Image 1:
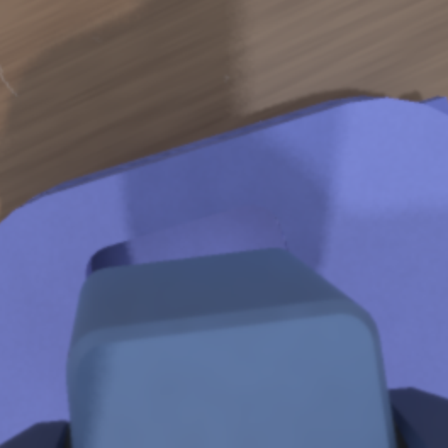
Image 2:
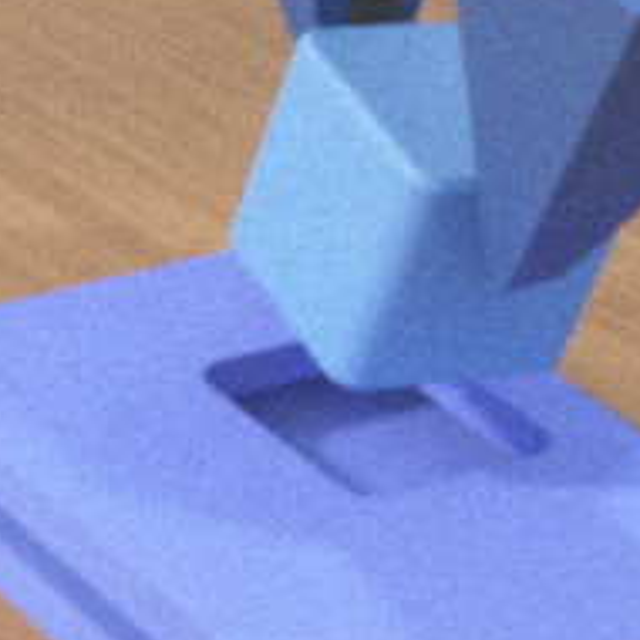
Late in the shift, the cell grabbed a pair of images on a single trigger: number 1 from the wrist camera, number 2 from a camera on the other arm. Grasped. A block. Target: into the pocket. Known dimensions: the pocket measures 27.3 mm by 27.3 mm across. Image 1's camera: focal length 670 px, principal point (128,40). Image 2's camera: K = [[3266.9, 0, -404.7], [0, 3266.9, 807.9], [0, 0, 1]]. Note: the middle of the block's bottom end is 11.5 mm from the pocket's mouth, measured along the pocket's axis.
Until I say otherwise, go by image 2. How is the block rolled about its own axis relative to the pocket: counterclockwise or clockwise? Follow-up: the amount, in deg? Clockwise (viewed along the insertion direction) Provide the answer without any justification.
Clockwise, 11°

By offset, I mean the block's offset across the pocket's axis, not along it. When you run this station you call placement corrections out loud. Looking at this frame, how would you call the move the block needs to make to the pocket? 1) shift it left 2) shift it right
2

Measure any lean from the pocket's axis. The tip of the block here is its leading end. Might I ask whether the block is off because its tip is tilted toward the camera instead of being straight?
No

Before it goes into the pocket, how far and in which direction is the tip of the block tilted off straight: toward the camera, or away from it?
5° away from the camera

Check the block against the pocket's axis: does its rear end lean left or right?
Right
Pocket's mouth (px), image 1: (204,326)
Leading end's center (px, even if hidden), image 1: (201,372)
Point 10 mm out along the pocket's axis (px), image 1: (206,356)
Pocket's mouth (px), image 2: (376,406)
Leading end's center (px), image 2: (389,305)
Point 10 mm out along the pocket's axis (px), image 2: (399,320)
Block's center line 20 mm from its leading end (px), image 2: (458,134)
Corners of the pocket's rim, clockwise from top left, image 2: (187,368), (388,317), (569,445), (363,504)
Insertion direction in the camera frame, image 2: [-0.08, 0.78, 0.62]
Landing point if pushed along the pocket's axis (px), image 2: (363,404)
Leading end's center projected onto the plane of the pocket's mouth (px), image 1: (201,335)

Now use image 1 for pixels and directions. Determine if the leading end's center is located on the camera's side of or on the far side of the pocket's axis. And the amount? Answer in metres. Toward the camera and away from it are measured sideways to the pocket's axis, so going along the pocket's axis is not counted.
Far side, 0.0012 m
